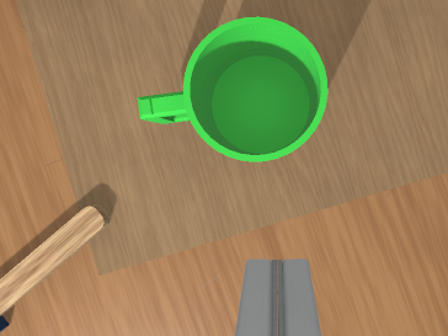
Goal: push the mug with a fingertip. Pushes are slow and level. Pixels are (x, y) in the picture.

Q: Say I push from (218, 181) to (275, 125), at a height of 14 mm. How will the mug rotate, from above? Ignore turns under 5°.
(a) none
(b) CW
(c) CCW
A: c
